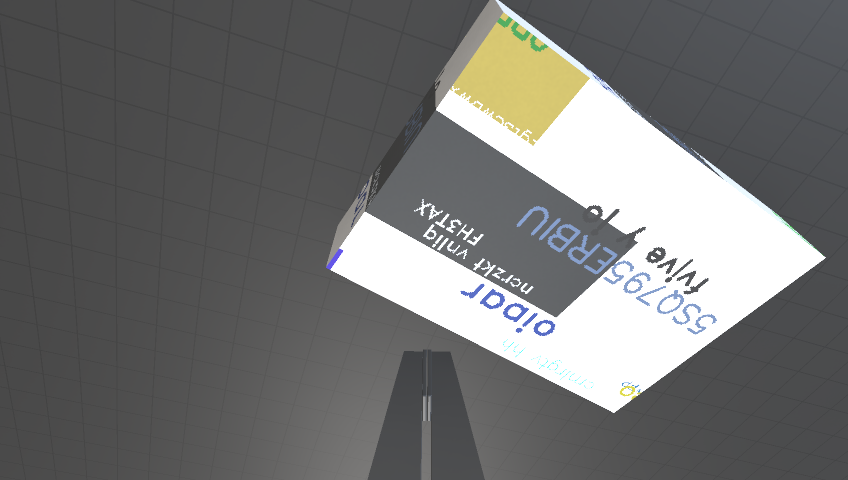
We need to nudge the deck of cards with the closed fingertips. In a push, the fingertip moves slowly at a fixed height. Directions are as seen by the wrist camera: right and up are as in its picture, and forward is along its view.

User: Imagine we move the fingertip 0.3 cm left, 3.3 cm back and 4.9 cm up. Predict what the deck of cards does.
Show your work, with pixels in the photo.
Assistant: The push goes from [427, 361] to [414, 177].
In the photo, it goes mostly up.
The center of mass is at [563, 240].
The push's line passes left of the center of mass.
Pushing up, left of the center of mass, turns it clockwise.
Answer: It slides, and turns clockwise by about 35° (seen from above).
